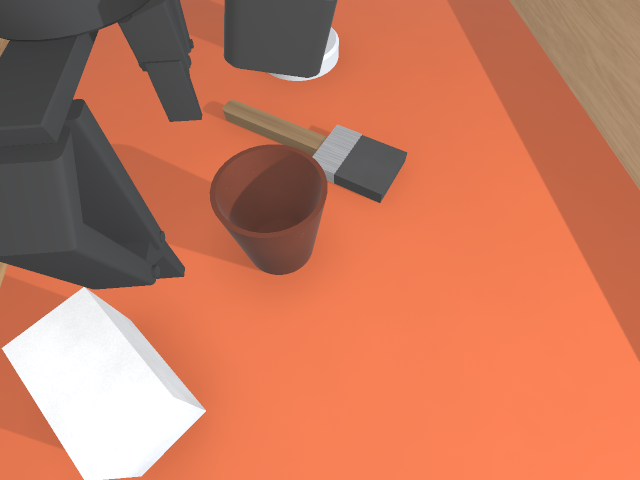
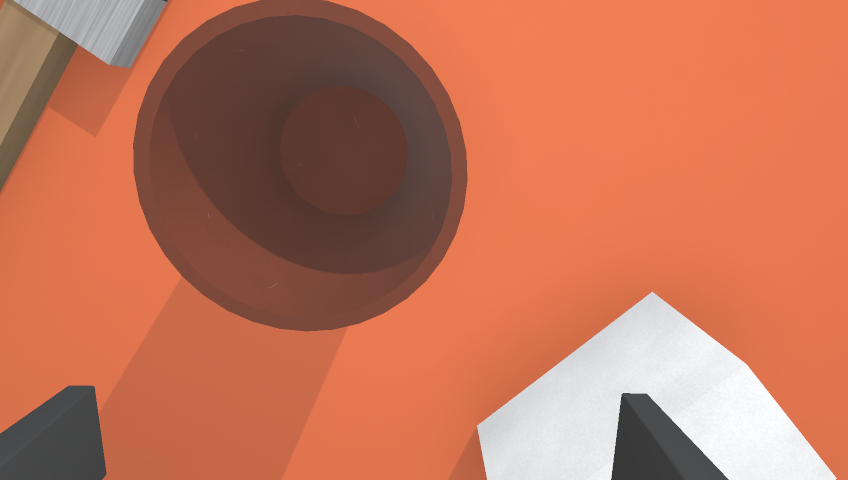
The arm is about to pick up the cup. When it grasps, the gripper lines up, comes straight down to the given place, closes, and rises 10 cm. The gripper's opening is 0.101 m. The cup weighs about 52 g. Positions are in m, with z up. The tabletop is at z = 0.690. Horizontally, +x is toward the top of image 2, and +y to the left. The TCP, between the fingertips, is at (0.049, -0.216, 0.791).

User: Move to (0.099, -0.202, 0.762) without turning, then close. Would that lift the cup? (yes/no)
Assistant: yes

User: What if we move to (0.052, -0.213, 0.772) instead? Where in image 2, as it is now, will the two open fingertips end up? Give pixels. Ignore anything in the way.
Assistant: (134, 372) and (572, 378)
